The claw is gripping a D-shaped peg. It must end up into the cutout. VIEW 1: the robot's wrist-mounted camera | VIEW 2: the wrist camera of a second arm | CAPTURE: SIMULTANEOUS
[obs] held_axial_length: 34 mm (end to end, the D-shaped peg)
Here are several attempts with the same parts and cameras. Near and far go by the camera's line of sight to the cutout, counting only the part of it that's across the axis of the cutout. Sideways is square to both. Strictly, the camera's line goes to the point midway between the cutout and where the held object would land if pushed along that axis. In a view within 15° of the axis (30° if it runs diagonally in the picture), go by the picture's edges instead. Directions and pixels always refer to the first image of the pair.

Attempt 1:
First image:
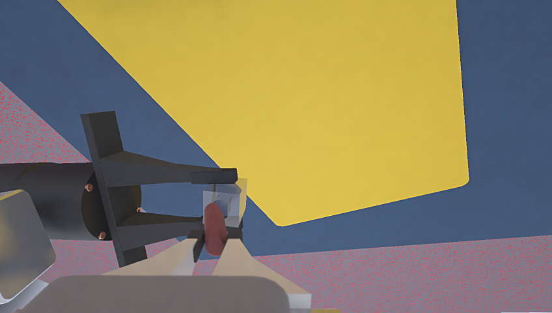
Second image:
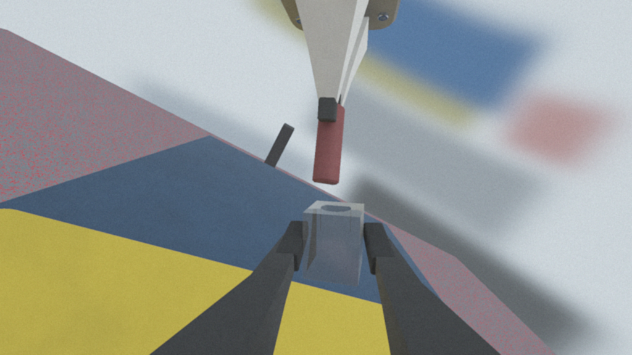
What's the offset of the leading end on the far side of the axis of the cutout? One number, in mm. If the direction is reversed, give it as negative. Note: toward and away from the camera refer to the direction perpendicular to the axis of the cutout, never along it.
-4
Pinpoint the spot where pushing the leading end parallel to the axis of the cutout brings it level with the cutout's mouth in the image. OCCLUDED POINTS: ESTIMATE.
(219, 202)

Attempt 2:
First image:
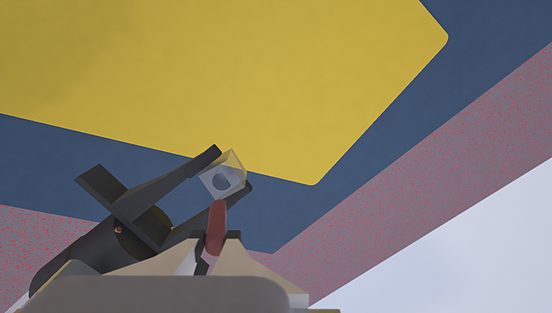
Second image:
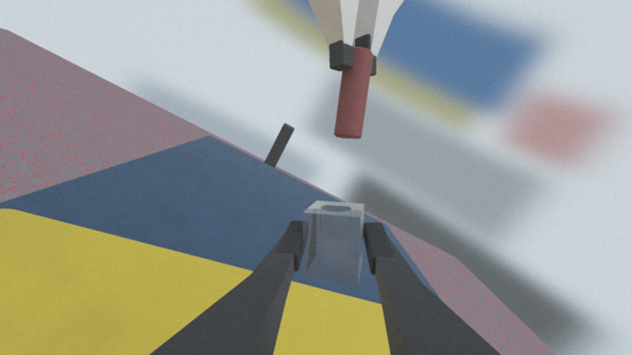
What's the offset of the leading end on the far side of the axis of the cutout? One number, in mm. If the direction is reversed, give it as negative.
1
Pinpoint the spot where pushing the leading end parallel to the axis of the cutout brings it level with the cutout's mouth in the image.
(227, 185)

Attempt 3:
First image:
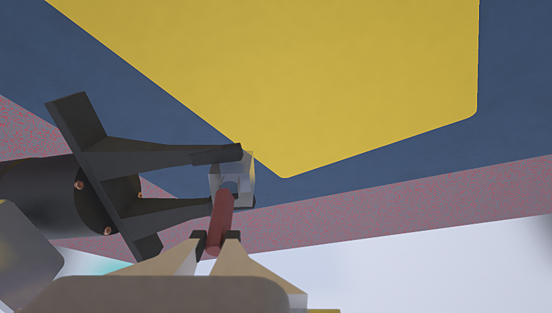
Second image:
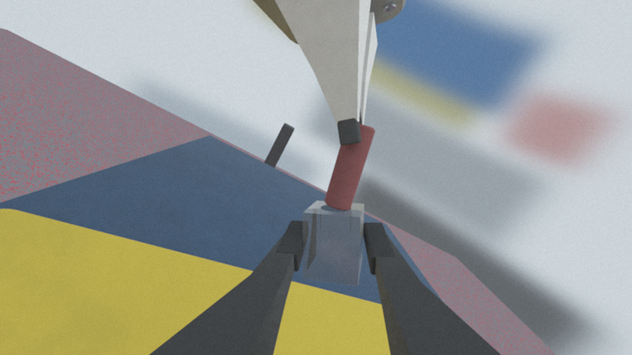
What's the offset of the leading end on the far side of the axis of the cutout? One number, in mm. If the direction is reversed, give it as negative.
1
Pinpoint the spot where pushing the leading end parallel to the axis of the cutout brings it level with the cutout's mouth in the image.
(226, 192)
